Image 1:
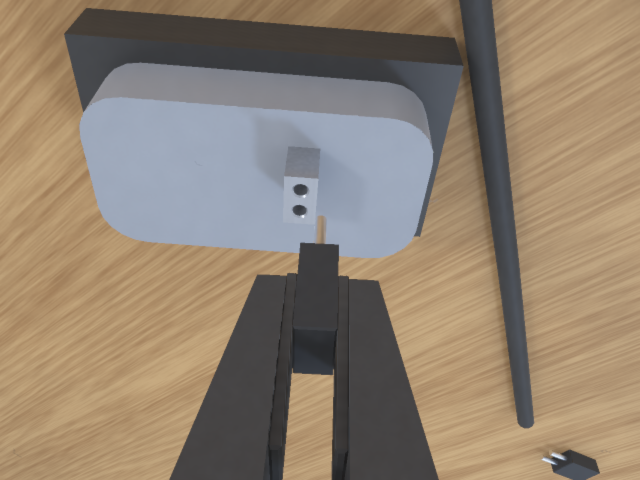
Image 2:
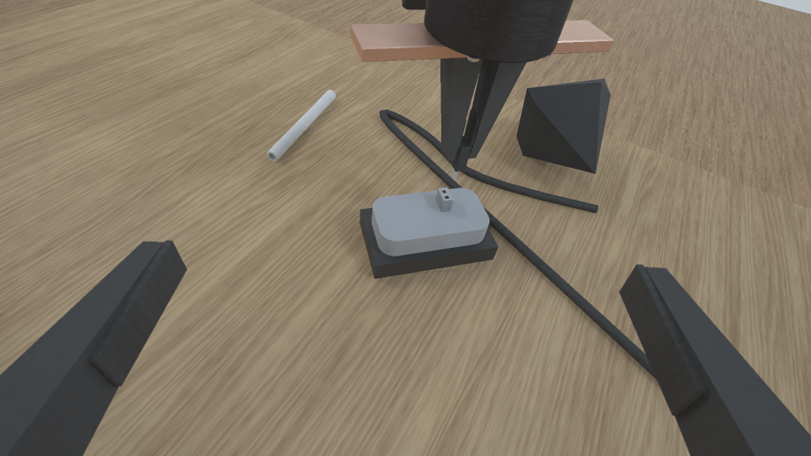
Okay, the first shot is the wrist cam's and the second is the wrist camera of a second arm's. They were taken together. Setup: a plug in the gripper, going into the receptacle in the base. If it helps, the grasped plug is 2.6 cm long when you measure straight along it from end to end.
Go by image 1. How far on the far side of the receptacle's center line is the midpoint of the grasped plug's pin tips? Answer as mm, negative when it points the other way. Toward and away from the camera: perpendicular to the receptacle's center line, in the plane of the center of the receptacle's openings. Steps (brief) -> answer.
Image 1: leading end at (320, 230), receptacle at (300, 201)
Image 2: leading end at (453, 176), receptacle at (445, 194)
Let g be the gap along the axis, d the offset away from image 1's camera, and s the offset to the right in image 1
s ≈ 4.2 mm
In image 1 it looks 4.7 mm out along the axis: 0.64 g + 0.77 d - 0.02 s = 4.7
In image 2 it looks 11.2 mm out along the axis: 0.74 g - 0.59 d + 0.31 s = 11.2
Solving: g = 11.0 mm, d = -2.9 mm
So: -2.9
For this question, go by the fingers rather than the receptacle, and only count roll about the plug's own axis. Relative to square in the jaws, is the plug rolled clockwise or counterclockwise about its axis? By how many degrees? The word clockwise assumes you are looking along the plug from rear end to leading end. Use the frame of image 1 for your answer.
0 degrees
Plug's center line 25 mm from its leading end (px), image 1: (314, 348)
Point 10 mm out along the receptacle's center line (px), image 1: (296, 236)
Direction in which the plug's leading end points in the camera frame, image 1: [0.04, -0.68, 0.73]
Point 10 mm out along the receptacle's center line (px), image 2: (448, 181)
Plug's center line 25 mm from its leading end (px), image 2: (462, 142)
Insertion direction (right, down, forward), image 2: [-0.10, 0.66, 0.74]
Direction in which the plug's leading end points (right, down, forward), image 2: [-0.10, 0.66, 0.74]
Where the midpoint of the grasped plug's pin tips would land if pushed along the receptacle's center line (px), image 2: (450, 190)
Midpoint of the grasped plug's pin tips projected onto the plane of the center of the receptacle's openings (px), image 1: (322, 191)
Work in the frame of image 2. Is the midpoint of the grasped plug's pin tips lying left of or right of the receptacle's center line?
Right
